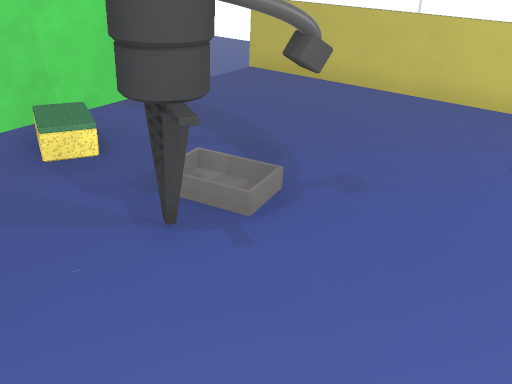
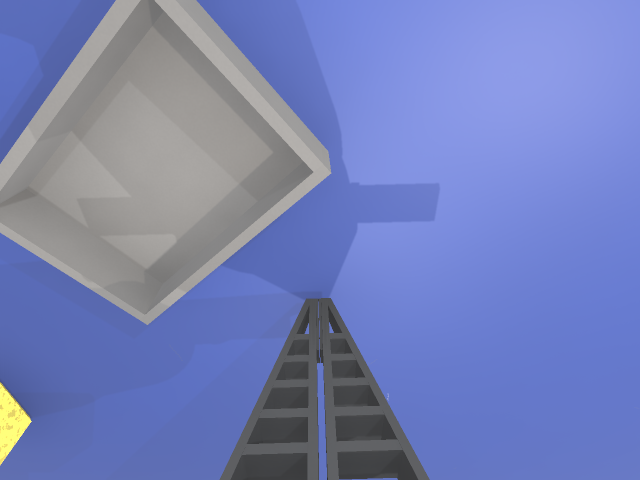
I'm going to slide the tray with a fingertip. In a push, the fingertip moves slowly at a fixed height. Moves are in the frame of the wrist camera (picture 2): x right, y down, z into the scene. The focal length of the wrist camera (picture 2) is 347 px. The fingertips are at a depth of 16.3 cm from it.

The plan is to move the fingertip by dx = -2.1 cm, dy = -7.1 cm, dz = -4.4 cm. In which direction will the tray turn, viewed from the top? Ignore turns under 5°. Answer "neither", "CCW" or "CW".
CCW
